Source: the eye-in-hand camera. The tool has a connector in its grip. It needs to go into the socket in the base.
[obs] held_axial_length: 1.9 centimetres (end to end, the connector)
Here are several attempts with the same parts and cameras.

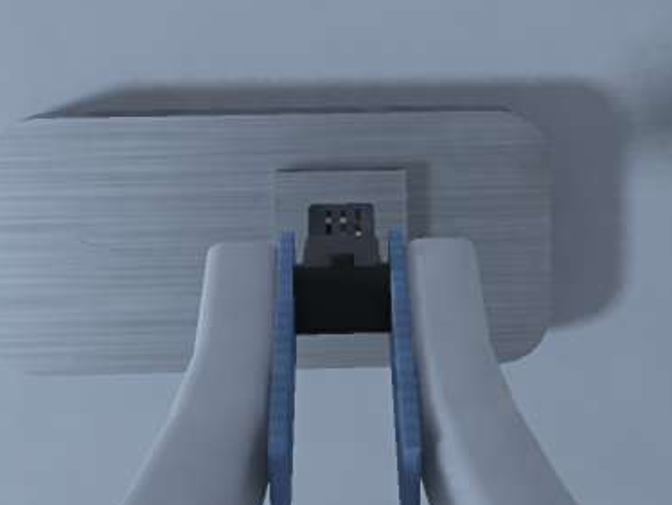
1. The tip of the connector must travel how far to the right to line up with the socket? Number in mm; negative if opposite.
0.0

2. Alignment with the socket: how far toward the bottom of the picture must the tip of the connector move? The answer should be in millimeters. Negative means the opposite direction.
0.0

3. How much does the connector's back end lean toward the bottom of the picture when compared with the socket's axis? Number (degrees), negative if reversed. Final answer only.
0
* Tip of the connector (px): x=341, y=262
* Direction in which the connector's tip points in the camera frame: [-0.06, -0.07, 1.00]

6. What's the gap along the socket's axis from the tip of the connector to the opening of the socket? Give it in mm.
Unclear when looking along the axis: about 17 to 36 mm. A side view would help.

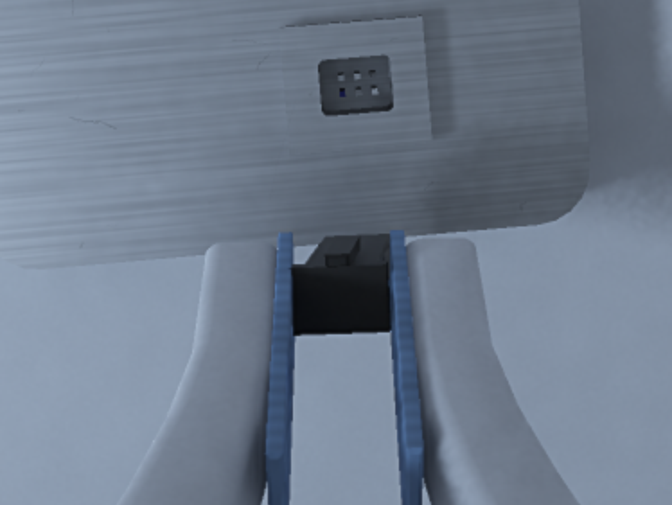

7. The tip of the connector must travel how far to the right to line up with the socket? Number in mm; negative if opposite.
-0.3

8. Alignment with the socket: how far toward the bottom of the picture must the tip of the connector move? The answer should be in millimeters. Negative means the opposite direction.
-20.0

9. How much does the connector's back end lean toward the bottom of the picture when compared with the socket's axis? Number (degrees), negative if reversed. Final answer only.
0
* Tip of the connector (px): x=359, y=262
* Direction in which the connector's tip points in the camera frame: [0.07, -0.07, 1.00]

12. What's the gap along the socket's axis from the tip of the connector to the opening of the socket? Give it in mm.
Unclear when looking along the axis: about 4 to 21 mm. A side view would help.

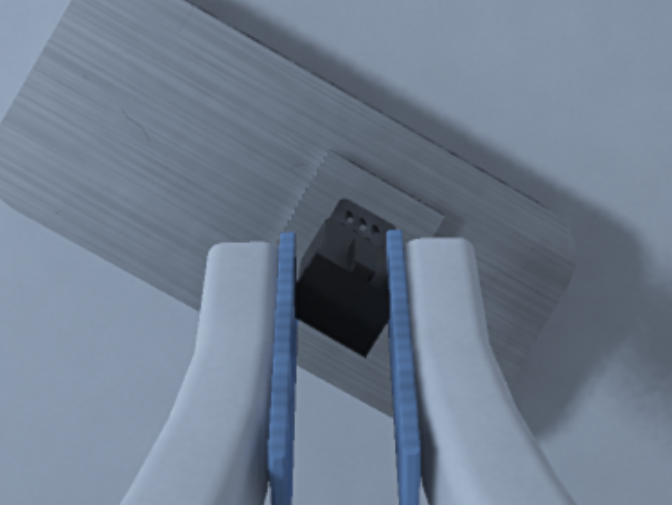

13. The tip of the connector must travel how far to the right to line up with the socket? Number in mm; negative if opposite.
2.3

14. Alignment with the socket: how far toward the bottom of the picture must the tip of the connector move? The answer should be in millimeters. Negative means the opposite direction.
0.6

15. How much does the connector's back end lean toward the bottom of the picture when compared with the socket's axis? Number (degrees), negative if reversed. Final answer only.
5
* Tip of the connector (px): x=344, y=257
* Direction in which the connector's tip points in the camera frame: [-0.03, -0.13, 0.99]

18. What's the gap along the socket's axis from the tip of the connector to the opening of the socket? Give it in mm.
Unclear when looking along the axis: about 15 to 33 mm. A side view would help.

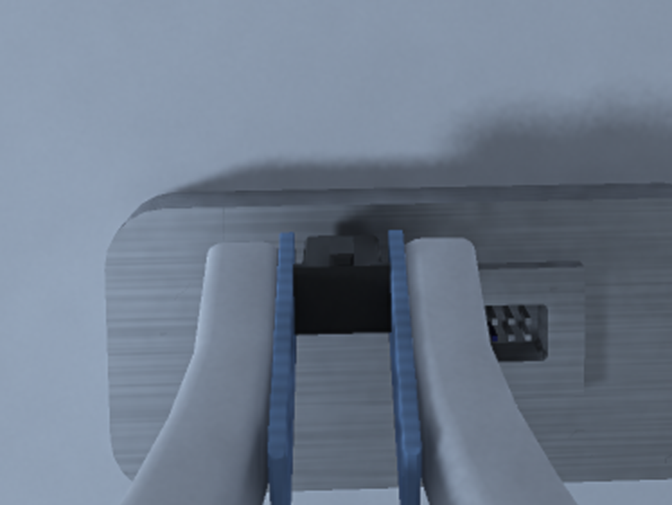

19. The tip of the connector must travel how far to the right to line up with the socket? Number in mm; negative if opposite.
17.0

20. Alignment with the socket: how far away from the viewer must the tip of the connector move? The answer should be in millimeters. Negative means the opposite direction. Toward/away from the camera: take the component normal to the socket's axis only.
13.7

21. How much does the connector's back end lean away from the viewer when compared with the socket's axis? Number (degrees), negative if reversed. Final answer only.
-2
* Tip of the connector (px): x=341, y=262
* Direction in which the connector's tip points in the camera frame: [-0.06, -0.07, 1.00]
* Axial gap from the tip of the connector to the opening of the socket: 0.2 mm

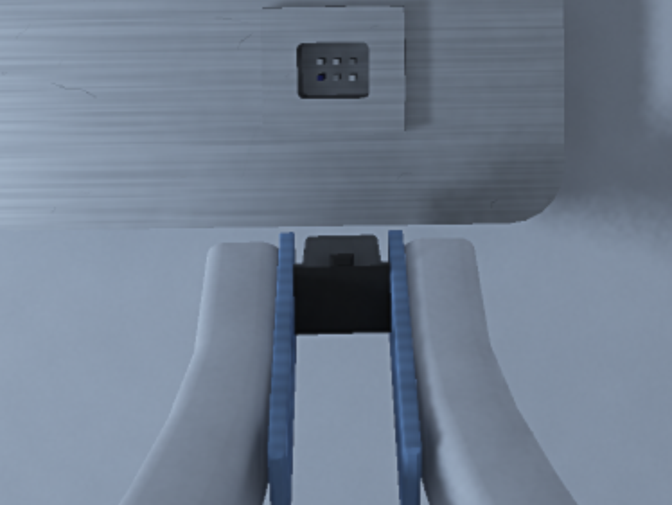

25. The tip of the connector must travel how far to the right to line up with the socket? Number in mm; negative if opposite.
-1.5

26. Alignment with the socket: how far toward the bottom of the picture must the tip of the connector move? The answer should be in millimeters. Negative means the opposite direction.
-21.9

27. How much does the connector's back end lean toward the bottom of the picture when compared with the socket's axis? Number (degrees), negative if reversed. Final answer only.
0
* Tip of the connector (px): x=341, y=262
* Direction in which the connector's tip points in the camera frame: [-0.06, -0.07, 1.00]

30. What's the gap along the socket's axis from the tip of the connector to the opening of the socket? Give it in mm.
Unclear when looking along the axis: about 4 to 21 mm. A side view would help.

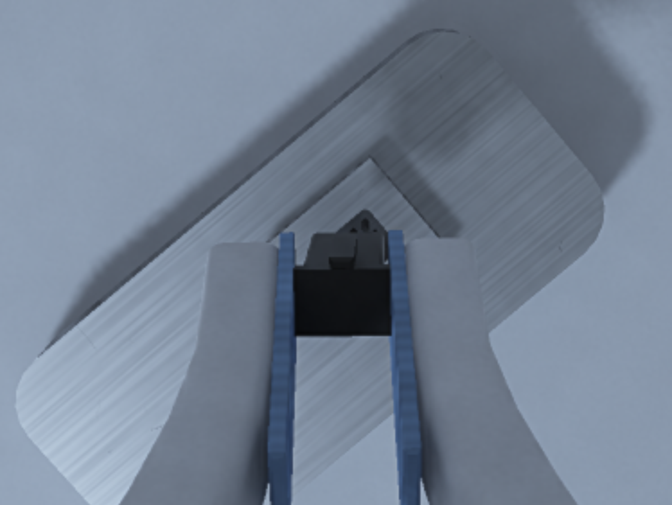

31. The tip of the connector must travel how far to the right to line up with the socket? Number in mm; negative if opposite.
0.9

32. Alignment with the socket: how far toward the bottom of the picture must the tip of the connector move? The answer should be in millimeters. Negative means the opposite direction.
1.2

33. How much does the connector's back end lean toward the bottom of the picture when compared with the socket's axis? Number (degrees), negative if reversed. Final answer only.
1
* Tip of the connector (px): x=348, y=259
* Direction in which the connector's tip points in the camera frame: [-0.02, -0.10, 0.99]

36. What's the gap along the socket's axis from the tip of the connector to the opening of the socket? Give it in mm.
Unclear when looking along the axis: about 6 to 23 mm. A side view would help.

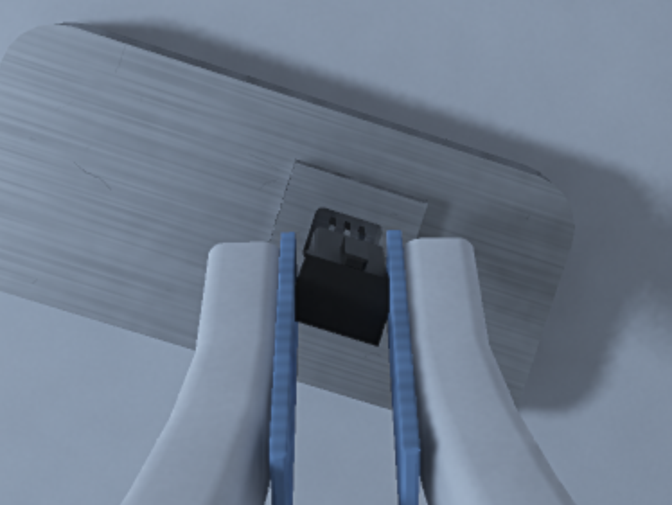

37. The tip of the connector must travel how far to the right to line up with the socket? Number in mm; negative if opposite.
0.1

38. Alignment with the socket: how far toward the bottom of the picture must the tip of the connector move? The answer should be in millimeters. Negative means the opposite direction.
0.0

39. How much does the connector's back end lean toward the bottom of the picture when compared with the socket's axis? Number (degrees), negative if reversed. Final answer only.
0
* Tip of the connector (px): x=342, y=262
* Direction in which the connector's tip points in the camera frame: [-0.05, -0.07, 1.00]

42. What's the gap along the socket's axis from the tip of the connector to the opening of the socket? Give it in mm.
Unclear when looking along the axis: about 8 to 26 mm. A side view would help.

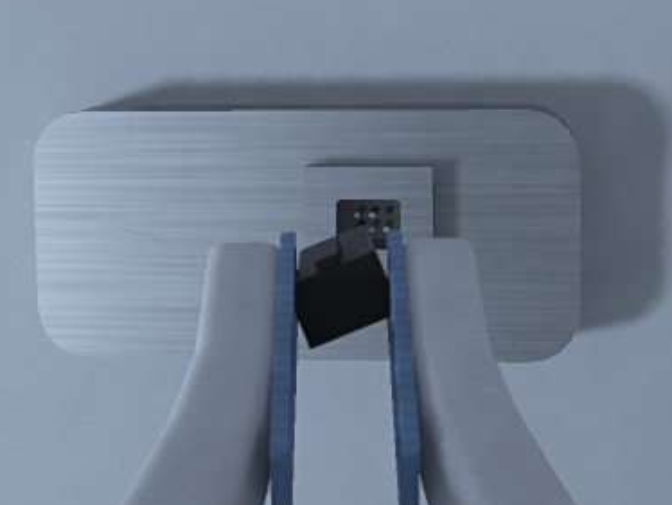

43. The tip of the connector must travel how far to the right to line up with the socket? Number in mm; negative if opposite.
0.0

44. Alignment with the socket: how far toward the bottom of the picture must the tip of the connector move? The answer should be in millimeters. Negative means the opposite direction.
0.0

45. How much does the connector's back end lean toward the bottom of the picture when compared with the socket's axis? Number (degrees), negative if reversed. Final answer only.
0
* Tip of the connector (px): x=341, y=262
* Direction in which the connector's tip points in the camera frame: [-0.06, -0.07, 1.00]

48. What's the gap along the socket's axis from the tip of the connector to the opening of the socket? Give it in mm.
Unclear when looking along the axis: about 20 to 39 mm. A side view would help.
